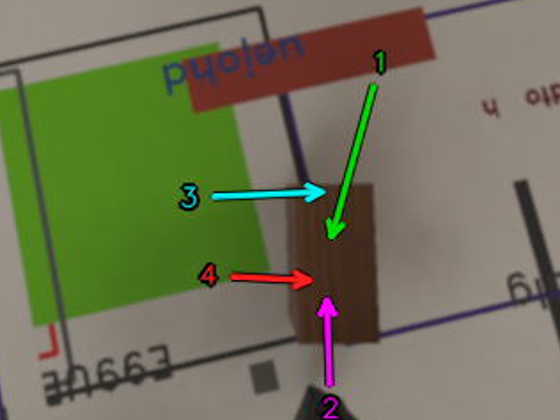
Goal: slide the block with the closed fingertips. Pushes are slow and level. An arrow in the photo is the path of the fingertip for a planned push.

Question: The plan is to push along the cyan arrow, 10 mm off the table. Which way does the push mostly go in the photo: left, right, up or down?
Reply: right

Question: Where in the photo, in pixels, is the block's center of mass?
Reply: [327, 254]

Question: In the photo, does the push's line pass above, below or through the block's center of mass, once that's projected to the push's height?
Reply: Above it

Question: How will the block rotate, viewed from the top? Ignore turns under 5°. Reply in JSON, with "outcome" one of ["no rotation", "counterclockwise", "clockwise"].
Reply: {"outcome": "clockwise"}
